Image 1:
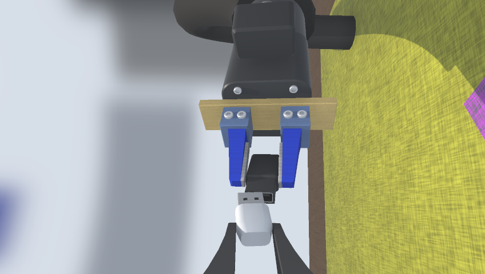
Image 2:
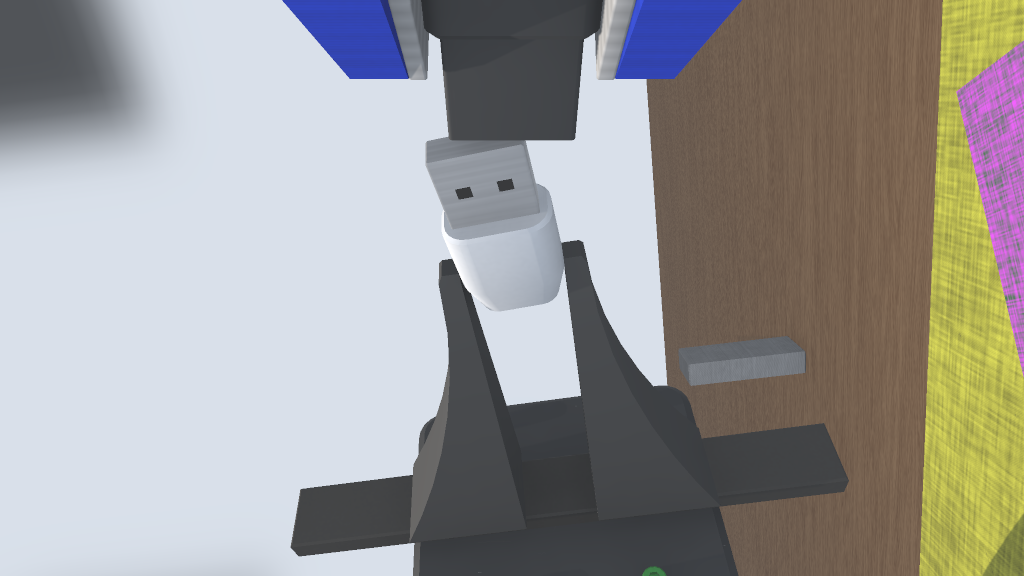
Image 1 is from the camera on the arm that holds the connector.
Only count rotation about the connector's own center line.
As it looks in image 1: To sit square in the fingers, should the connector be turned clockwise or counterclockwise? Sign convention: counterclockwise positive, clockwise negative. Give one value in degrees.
0
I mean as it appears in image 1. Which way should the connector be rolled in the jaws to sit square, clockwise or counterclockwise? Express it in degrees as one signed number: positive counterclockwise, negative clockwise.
0
